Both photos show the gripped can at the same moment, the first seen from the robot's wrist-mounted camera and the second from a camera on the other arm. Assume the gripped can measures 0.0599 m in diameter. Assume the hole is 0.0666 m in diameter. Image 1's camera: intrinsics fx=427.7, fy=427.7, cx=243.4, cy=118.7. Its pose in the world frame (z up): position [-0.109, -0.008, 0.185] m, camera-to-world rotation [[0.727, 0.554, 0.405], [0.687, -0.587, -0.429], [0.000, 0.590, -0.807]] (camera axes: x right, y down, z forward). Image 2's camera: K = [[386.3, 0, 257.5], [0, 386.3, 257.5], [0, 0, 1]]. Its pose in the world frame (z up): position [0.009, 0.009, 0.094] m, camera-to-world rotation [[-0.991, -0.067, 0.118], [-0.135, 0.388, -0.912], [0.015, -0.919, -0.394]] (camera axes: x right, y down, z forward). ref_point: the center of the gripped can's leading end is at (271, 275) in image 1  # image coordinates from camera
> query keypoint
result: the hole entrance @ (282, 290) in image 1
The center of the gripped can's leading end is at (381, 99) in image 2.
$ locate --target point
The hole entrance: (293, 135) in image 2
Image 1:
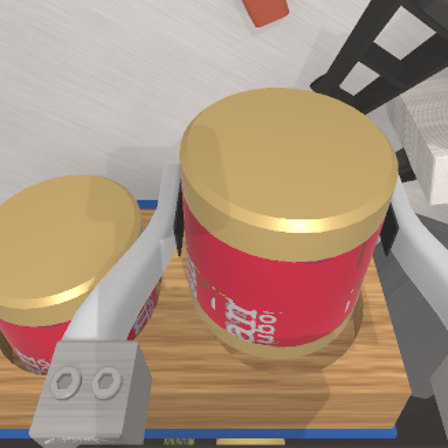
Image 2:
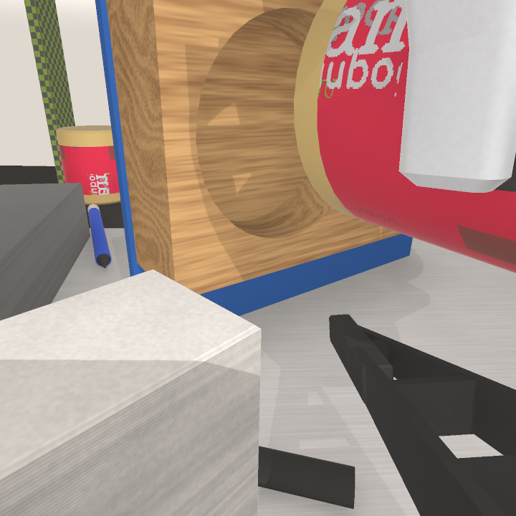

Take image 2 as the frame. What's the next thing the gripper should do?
Shift the gripped can 0.0111 m toward the bottom of the picture and 0.0052 m nearer to the camera. Then slide it straight in.
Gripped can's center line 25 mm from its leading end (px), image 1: (277, 230)
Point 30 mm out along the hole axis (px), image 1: (286, 245)
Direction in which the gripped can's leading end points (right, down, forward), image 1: [-0.03, 0.81, 0.59]
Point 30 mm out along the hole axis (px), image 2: (371, 146)
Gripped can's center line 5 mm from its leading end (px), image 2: (397, 100)
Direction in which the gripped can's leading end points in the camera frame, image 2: [-0.55, -0.34, 0.76]
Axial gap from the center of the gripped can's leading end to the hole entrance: 0.0266 m
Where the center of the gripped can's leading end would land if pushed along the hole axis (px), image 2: (309, 97)
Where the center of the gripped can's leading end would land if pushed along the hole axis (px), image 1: (269, 315)
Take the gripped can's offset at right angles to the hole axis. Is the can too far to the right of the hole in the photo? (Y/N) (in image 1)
N
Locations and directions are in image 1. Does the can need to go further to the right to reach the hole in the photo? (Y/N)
Y
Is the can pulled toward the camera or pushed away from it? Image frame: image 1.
pulled
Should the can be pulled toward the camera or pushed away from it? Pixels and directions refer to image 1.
pushed
